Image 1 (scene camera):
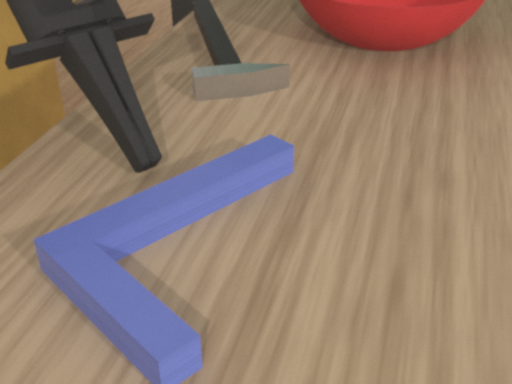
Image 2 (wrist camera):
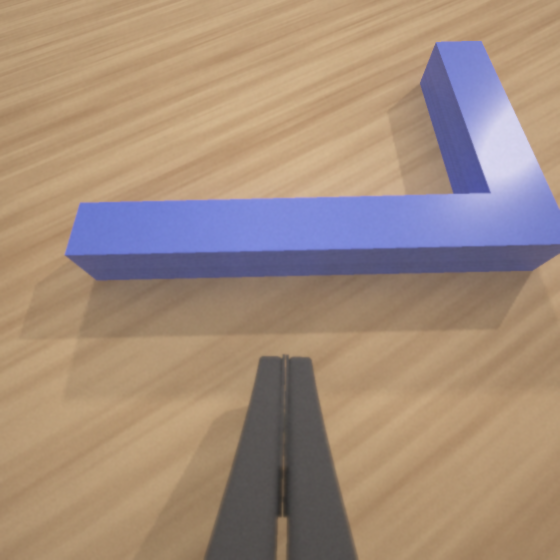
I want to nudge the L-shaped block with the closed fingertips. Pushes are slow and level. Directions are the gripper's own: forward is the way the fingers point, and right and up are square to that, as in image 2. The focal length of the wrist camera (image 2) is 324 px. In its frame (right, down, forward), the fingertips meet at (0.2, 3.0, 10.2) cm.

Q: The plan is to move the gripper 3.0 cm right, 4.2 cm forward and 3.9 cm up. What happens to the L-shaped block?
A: It slides along with almost no turn.

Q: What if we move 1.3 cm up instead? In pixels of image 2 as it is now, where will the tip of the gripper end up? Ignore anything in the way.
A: (285, 340)
